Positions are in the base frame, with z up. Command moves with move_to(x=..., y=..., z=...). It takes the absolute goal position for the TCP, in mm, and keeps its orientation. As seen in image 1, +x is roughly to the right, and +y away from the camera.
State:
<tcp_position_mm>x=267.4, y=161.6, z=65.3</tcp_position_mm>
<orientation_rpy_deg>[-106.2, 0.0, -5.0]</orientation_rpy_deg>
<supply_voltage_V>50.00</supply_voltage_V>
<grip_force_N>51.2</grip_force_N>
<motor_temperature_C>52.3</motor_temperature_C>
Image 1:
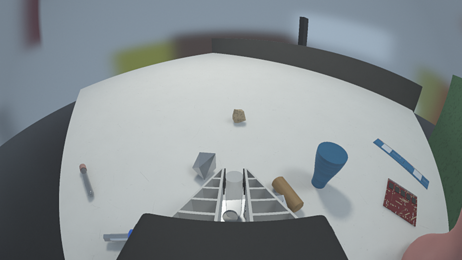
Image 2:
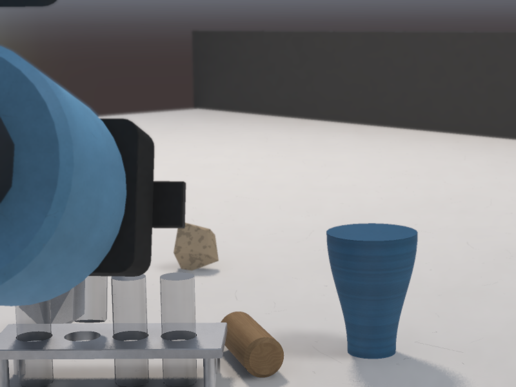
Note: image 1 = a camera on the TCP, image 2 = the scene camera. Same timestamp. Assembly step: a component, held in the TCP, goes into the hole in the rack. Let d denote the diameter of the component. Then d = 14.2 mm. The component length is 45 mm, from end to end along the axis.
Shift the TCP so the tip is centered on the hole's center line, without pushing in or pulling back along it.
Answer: move_to(x=264.0, y=161.7, z=65.3)
